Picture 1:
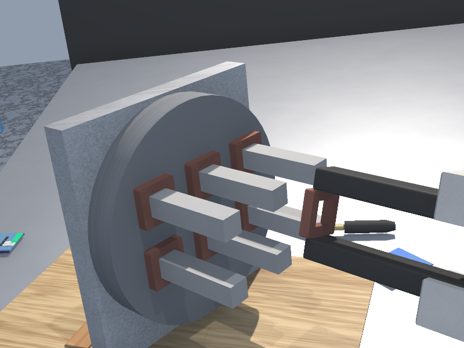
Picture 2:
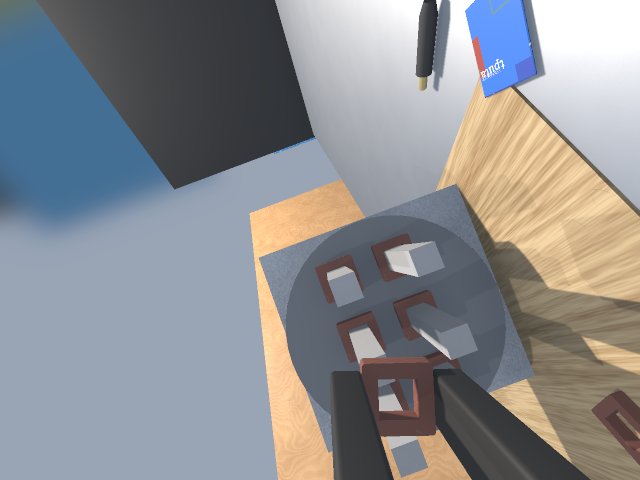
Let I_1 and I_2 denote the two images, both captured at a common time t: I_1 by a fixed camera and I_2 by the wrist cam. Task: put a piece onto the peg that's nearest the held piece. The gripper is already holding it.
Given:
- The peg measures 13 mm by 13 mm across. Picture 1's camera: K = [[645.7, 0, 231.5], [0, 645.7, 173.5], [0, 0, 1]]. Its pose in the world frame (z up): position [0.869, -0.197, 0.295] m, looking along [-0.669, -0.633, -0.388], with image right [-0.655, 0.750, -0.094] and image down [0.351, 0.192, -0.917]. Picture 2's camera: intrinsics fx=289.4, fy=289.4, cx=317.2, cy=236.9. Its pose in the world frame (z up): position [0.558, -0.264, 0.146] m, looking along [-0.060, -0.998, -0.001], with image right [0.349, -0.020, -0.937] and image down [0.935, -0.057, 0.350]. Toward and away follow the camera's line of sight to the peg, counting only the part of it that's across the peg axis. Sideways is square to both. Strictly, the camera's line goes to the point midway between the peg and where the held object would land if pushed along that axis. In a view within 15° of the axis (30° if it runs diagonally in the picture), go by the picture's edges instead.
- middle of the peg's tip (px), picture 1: (280, 197)
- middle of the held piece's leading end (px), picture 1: (315, 210)
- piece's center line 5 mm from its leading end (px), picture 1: (322, 212)
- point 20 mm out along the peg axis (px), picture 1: (310, 205)
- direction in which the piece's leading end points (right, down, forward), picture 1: [-0.75, -0.19, 0.63]
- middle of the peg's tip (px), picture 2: (377, 372)
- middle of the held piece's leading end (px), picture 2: (394, 391)
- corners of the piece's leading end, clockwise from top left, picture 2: (359, 357), (426, 356), (429, 425), (362, 426)
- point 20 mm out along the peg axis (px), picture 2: (386, 393)
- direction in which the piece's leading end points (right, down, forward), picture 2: [0.02, 0.06, 1.00]
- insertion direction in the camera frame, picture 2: [0.02, 0.06, 1.00]
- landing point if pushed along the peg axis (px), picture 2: (382, 368)
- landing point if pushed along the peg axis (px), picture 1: (281, 201)

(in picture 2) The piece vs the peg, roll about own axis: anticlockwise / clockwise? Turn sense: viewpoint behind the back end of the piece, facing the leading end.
clockwise

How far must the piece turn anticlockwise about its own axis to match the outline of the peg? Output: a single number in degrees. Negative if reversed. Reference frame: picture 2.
19

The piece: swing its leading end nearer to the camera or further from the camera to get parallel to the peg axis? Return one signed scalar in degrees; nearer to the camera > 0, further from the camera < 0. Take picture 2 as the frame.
0

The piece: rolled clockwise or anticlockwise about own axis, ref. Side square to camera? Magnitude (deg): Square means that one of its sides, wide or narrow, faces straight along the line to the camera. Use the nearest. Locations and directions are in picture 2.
clockwise, 26°

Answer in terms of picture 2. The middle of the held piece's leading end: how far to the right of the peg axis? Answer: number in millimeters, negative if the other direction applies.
3.0
